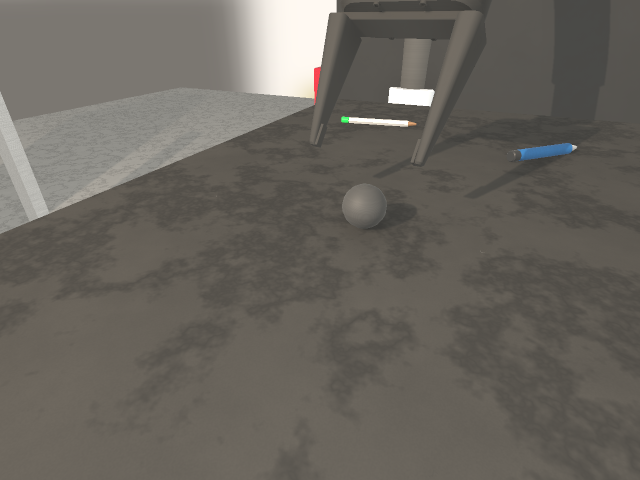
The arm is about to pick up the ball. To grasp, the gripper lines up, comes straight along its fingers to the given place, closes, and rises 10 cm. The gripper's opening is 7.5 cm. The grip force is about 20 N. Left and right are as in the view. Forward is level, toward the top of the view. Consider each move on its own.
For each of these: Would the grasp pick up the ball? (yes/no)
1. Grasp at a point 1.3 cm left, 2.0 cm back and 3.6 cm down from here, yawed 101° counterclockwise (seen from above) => no
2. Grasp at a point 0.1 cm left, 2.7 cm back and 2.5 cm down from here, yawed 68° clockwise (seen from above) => yes
